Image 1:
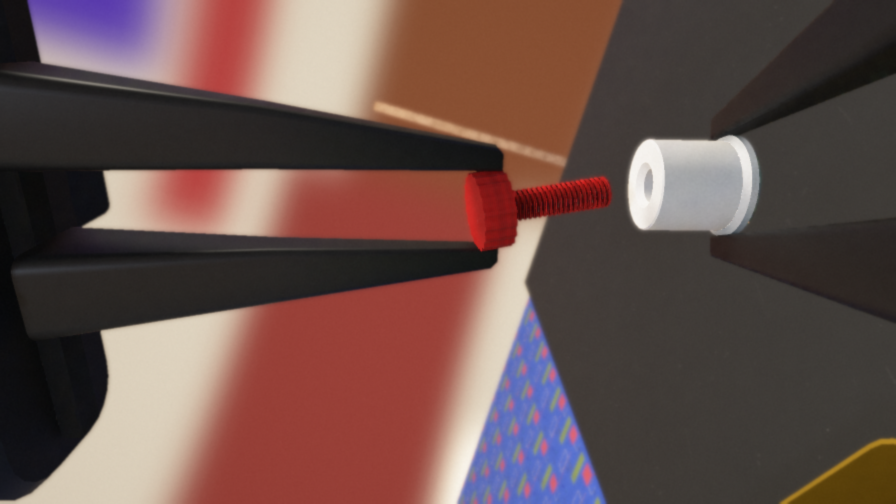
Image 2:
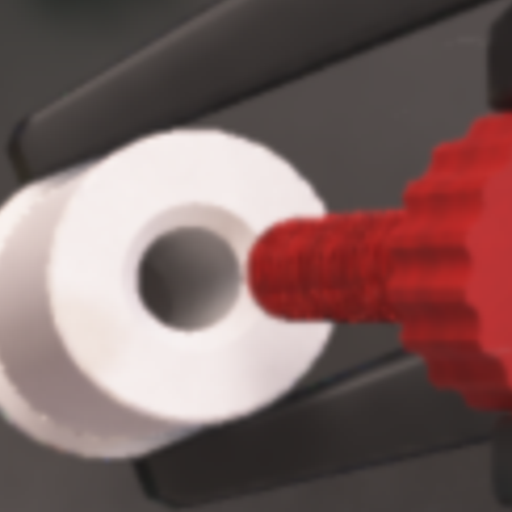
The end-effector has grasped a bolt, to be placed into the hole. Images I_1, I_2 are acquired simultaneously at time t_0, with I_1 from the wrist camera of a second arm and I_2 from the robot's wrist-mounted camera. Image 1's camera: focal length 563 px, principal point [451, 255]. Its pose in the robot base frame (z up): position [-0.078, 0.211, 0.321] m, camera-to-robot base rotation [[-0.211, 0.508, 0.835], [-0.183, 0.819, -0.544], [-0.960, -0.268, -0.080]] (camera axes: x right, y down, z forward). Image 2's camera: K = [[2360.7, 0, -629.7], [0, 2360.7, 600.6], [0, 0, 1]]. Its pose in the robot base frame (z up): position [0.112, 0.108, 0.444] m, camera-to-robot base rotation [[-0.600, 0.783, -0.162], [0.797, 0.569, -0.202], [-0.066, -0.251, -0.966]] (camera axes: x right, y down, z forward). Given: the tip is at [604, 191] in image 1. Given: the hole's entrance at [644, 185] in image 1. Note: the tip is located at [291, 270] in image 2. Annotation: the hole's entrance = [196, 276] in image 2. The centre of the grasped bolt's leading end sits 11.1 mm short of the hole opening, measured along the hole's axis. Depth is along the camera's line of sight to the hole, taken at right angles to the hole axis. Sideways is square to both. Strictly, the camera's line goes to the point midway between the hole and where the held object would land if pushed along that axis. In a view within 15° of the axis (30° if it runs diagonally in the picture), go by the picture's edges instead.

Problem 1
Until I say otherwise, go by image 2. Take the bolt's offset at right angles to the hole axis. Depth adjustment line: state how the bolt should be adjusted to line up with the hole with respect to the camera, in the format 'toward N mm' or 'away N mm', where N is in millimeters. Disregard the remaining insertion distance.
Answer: toward 2.7 mm
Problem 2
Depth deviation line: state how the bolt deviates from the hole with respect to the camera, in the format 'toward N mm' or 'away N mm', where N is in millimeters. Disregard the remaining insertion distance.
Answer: away 2.7 mm
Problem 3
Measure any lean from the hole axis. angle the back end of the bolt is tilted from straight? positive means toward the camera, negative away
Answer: -7.6°
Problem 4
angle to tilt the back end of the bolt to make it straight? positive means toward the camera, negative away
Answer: +7.6°
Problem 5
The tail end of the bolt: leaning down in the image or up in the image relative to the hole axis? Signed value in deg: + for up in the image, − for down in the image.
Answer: -9.9
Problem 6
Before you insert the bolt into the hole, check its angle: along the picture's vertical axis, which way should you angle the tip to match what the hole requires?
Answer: Down
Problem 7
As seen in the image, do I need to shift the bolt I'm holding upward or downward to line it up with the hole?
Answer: upward
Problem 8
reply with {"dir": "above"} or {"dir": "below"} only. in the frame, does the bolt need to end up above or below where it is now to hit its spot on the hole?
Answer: {"dir": "above"}
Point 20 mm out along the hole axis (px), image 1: [567, 184]
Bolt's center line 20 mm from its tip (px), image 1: [529, 203]
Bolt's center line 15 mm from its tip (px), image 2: [414, 266]
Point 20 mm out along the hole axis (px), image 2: [294, 238]
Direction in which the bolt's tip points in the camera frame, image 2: [-0.18, -0.12, 0.98]
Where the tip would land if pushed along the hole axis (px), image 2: [236, 289]
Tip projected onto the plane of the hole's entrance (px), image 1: [648, 192]
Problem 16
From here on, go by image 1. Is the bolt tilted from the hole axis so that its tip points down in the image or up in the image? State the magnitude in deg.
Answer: 9.0° up
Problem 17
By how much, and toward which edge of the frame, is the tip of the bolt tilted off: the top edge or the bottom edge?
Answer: 9.0° toward the top edge
